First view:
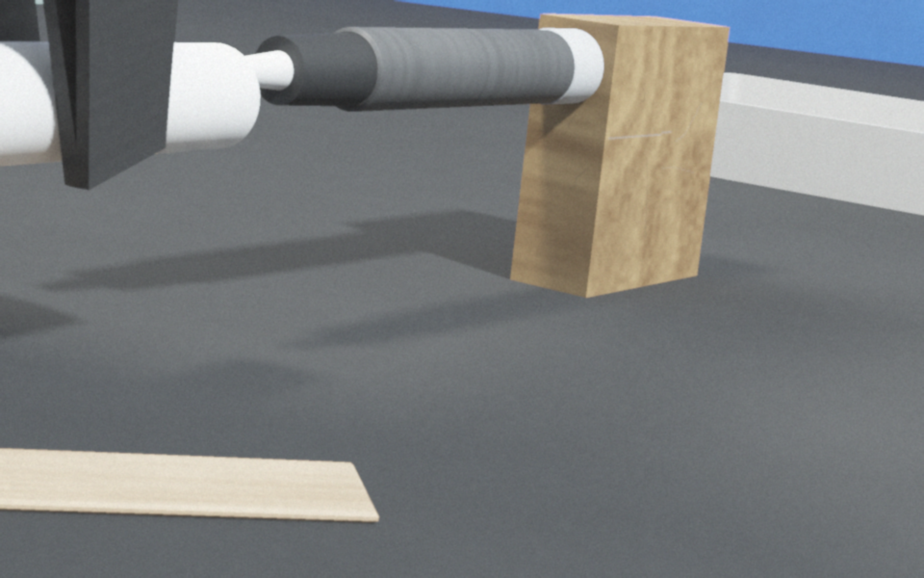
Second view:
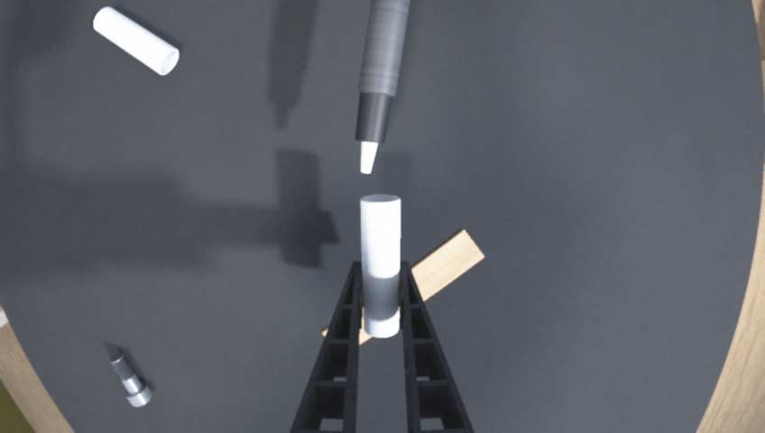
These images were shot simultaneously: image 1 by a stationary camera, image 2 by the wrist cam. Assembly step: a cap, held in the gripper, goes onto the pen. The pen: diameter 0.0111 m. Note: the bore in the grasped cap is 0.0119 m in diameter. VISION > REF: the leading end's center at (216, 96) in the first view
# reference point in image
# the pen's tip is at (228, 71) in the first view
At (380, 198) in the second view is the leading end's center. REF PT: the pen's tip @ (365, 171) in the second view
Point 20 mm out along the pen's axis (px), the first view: (124, 73)
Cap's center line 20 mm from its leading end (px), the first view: (126, 99)
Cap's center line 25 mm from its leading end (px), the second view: (380, 263)
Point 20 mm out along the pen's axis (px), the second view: (357, 226)
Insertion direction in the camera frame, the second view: [0.14, -0.95, -0.28]
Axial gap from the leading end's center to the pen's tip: 9 mm
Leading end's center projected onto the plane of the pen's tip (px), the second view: (384, 173)
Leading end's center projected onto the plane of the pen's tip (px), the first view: (261, 95)
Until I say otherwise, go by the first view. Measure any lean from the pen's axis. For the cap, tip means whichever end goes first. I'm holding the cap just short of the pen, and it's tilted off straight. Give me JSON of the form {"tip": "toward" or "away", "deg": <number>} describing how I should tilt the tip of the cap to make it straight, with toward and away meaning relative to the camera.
{"tip": "toward", "deg": 9}
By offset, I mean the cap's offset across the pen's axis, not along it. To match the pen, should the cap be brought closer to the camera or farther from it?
Farther
